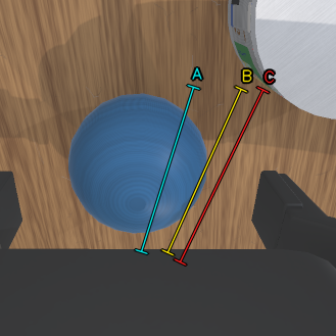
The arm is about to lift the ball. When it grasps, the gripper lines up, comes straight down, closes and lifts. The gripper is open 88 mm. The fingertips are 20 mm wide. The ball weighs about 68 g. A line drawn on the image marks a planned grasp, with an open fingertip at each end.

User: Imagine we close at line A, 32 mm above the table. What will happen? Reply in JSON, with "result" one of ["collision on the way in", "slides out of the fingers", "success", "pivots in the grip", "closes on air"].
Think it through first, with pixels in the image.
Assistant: Open fingertips: (141, 251) and (193, 87)
Way in: clear.
The fingers overlap it by 28 mm from their tips.
Width at the pads: 59 mm
Once gripped, the pads press on it about 10° from head-on.
Weight: about 68 g
Center of mass: (137, 162), 13 mm horizontally from the middle of where it's gripped
The pads can hold that.
Answer: {"result": "success"}
